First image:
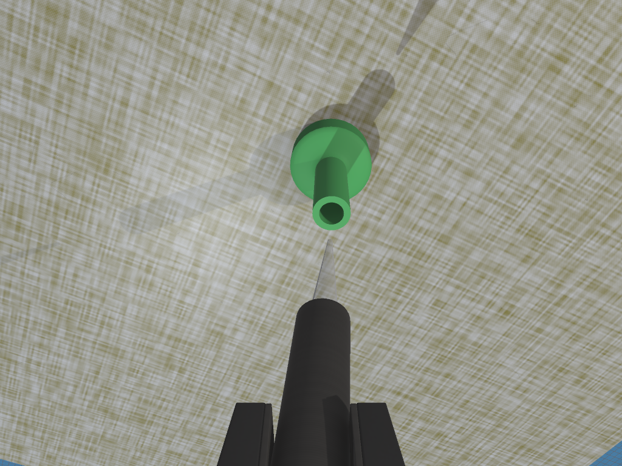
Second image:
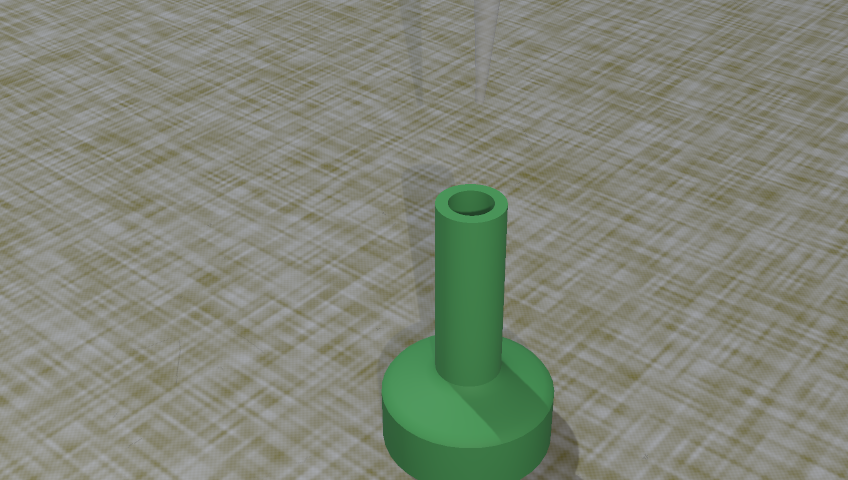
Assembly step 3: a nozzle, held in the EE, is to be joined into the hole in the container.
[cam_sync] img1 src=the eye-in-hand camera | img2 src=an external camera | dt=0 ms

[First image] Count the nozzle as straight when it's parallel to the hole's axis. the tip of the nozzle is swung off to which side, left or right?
right
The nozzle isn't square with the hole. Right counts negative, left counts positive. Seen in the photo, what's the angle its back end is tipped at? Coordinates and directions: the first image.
3°
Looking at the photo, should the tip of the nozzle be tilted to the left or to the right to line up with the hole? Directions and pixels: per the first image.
To the left.
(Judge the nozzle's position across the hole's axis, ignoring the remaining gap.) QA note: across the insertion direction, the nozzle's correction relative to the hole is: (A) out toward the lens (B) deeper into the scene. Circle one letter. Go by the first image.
B
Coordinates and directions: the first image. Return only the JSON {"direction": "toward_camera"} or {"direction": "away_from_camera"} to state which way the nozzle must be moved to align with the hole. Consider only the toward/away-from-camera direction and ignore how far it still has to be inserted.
{"direction": "away_from_camera"}
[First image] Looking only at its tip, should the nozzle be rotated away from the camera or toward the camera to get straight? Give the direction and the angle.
Toward the camera, 2°
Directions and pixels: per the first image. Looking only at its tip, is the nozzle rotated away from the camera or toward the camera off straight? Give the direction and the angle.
Away from the camera, 2°
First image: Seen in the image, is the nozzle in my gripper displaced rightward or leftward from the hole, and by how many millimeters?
Leftward, 0.8 mm
